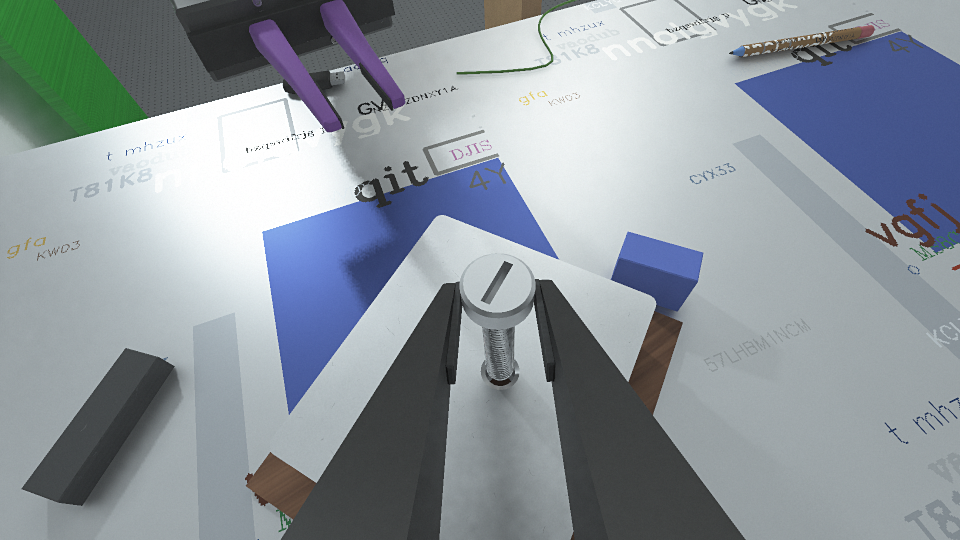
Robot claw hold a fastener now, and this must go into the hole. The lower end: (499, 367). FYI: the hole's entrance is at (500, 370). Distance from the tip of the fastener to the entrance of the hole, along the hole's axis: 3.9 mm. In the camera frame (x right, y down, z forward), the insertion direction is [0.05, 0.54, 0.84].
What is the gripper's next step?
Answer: It's lined up and straight, so slide it straight in.
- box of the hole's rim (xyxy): [485, 356, 514, 385]
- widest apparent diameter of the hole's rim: 30 px
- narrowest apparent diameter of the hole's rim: 28 px
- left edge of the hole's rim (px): (485, 371)
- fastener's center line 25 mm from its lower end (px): (499, 343)
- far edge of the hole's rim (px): (499, 356)
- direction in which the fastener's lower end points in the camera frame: [0.05, 0.55, 0.84]
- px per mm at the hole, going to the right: 2.3
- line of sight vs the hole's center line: 20 degrees
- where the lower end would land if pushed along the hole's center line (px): (500, 370)
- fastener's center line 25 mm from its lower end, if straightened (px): (499, 344)
